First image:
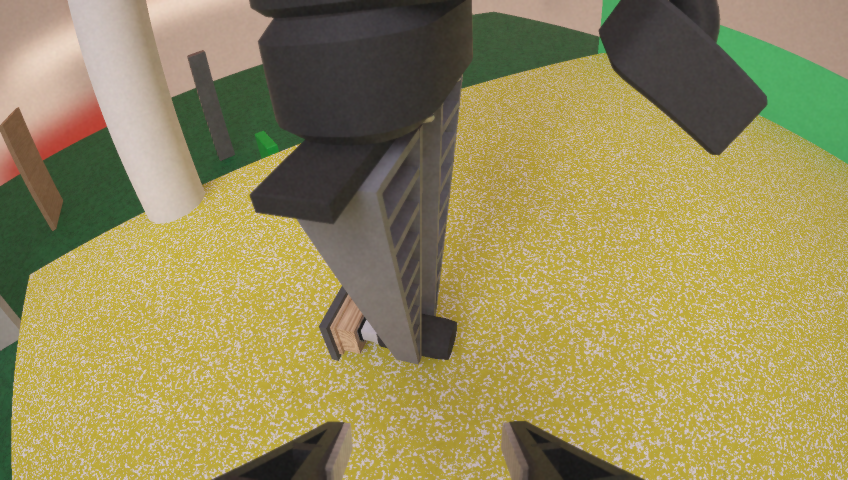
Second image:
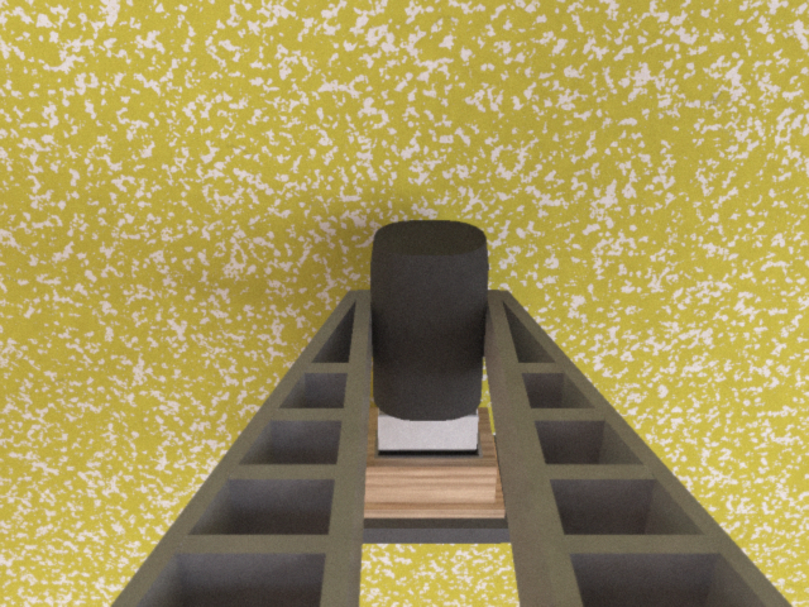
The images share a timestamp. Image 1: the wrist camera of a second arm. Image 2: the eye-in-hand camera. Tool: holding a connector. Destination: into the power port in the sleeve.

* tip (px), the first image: (369, 323)
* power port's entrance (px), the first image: (367, 323)
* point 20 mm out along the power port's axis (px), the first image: (402, 331)
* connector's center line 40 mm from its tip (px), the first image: (442, 338)
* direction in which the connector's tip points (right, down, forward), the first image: [-0.96, -0.15, 0.25]
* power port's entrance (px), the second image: (427, 435)
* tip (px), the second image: (426, 431)
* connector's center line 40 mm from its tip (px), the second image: (429, 262)
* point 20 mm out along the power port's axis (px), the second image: (429, 357)
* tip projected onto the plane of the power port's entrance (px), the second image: (426, 436)
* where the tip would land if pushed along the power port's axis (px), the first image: (367, 322)
